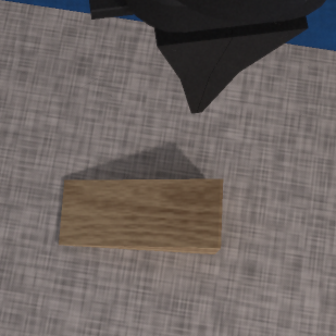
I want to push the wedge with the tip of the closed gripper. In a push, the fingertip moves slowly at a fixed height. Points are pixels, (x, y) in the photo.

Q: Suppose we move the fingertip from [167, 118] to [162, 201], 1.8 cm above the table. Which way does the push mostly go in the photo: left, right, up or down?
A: down

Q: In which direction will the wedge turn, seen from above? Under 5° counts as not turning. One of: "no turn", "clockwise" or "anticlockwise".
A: no turn
